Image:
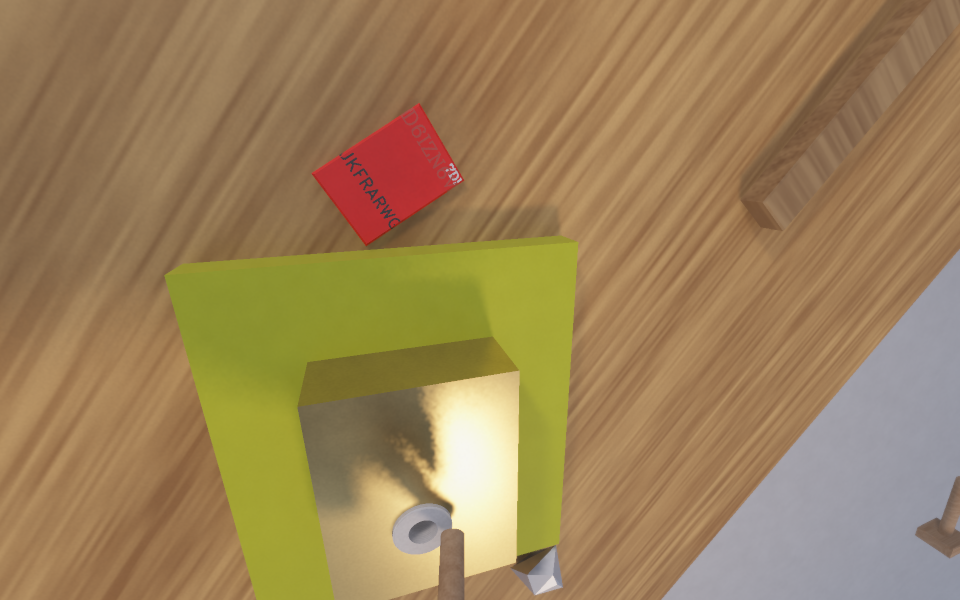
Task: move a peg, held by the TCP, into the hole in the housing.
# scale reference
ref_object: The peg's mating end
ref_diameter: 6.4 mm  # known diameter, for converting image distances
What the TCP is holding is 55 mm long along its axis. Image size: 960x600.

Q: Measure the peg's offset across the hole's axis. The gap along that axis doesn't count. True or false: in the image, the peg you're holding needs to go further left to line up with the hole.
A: True

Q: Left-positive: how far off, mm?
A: -7.4 mm

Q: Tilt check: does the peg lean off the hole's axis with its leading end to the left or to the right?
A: right

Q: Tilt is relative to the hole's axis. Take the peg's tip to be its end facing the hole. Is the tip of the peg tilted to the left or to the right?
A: The tip is tilted to the right.

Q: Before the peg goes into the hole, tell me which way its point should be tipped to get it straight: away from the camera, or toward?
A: Away
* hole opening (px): [423, 532]
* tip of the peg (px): [452, 535]
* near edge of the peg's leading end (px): [450, 528]
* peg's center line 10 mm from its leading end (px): [451, 575]
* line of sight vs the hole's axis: 48.5°
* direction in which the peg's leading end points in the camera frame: [-0.03, -0.51, 0.86]
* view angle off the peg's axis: 60.5°
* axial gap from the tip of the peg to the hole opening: 3.2 mm
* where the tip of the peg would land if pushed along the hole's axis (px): [450, 525]
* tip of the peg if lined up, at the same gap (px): [425, 542]
